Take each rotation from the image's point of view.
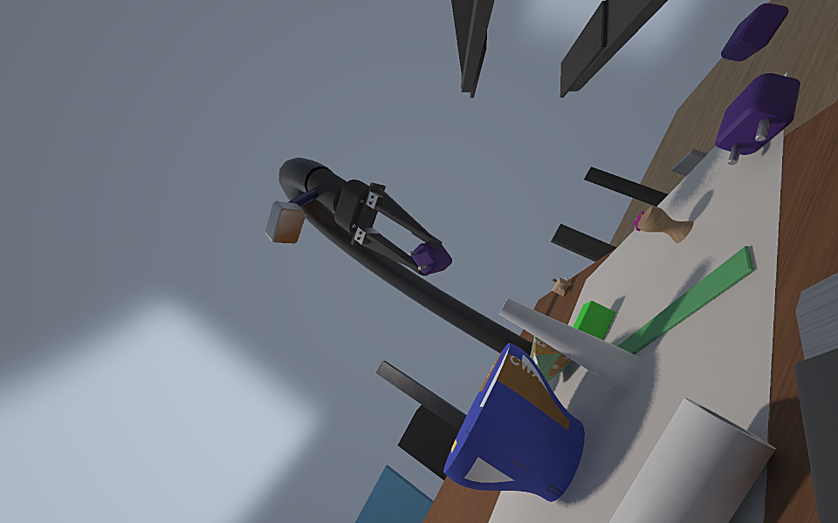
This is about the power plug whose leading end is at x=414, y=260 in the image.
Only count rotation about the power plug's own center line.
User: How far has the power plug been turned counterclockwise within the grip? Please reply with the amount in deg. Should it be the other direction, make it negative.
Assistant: -23
